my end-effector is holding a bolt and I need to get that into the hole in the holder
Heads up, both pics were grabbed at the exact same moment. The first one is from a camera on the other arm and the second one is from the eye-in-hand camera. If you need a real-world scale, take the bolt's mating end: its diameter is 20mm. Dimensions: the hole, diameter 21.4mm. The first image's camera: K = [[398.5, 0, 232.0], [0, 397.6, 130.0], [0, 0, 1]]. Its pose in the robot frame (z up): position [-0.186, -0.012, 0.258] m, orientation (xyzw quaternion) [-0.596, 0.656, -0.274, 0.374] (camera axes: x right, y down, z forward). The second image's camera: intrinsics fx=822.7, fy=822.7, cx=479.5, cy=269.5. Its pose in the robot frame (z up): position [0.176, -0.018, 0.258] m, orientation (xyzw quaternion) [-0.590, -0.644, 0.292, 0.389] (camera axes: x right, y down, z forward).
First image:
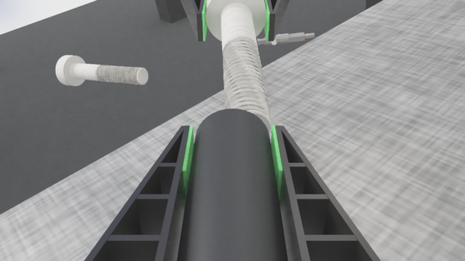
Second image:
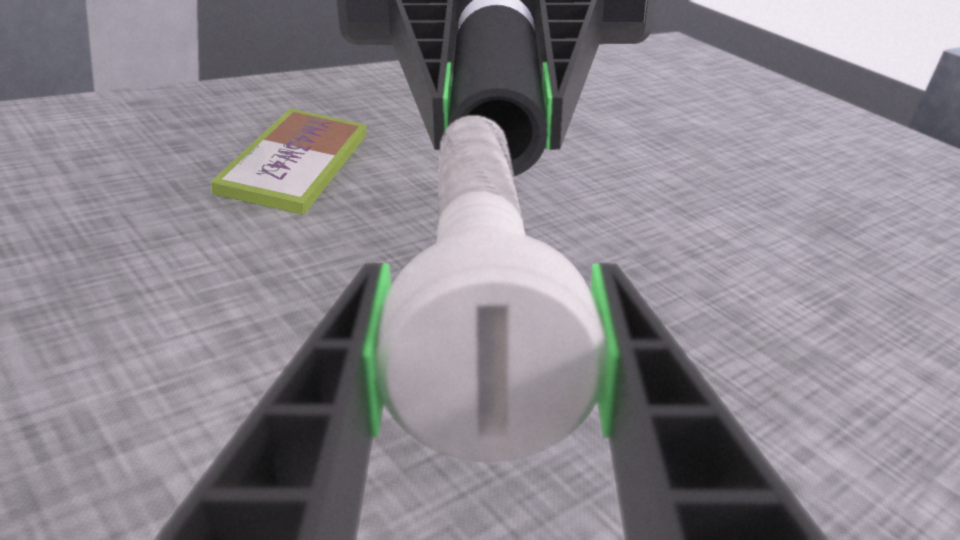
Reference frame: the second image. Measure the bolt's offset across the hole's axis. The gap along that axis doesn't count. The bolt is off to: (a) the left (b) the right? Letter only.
a
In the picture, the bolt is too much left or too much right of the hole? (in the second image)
Too much left
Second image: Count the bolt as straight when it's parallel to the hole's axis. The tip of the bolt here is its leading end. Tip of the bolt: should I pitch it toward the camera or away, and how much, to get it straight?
Toward, 10°
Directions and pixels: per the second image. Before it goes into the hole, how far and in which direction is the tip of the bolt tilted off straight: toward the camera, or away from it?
10° away from the camera
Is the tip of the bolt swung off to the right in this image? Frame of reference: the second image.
No.
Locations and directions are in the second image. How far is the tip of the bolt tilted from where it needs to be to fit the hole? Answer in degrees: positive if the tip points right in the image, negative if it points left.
-2°
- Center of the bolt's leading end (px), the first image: (249, 129)
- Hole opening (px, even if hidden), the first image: (232, 141)
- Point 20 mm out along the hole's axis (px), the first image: (232, 116)
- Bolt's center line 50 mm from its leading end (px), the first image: (241, 66)
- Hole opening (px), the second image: (497, 135)
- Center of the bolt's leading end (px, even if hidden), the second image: (473, 147)
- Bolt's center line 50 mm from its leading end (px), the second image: (478, 210)
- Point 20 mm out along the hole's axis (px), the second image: (497, 167)
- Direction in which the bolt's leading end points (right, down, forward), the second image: [-0.03, -0.44, 0.90]
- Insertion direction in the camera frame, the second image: [0.01, -0.58, 0.81]
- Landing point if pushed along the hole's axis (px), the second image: (473, 134)
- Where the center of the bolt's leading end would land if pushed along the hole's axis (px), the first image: (250, 140)
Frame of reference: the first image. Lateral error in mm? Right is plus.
7.2 mm
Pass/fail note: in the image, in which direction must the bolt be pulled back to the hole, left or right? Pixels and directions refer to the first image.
Left
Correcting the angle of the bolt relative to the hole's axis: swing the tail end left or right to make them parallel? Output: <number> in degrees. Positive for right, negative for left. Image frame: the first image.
+2
